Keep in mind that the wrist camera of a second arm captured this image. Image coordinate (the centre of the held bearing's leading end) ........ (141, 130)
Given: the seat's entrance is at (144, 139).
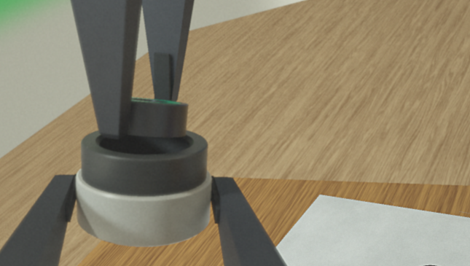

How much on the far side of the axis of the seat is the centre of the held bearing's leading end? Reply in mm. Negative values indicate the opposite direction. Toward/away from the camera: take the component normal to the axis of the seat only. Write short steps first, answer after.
Leading end at (141, 130), seat at (144, 139)
Gap along the axis ≈ 2.3 mm
Pushed straight in, it lands at (141, 137)
Its miss has a component of 2.0 px away from the camera
Scale that way ≈ 0.9 px/mm
Offset = 2.0 / 0.9 = 2.2 mm
So: 2.2

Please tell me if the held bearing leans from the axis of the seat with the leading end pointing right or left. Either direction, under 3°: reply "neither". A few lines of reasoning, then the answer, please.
Leading end at (141, 130)
10 mm back along its center line: (144, 97)
If it were straight, that would be at (142, 97)
The difference has a component of 2.5 px right
At about 3.38 px/mm, that's 2.5 / 3.38 = 0.7 mm
Its back end leans asin(0.7 / 10) = 4° that way, so its leading end points left
So: Left

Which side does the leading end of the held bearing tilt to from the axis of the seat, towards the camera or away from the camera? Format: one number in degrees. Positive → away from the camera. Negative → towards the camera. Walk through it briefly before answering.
Leading end at (141, 130)
10 mm back along its center line: (144, 97)
If it were straight, that would be at (142, 97)
The difference has a component of 0.9 px away from the camera
At about 0.63 px/mm, that's 0.9 / 0.63 = 1.4 mm
Its back end leans asin(1.4 / 10) = 8° that way, so its leading end points towards the camera
So: -8

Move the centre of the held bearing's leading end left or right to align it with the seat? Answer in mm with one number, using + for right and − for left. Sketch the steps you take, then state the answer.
Leading end at (141, 130), seat at (144, 139)
Gap along the axis ≈ 2.3 mm
Pushed straight in, it lands at (141, 137)
Its miss has a component of 3.1 px left
Scale that way ≈ 3.36 px/mm
Offset = 3.1 / 3.36 = 0.9 mm
So: 0.9
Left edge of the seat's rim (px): (99, 139)
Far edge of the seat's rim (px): (144, 128)
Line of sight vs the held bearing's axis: 84°
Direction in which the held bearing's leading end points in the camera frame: [-0.09, 0.99, 0.06]
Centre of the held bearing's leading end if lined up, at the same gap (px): (144, 132)
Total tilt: 9°
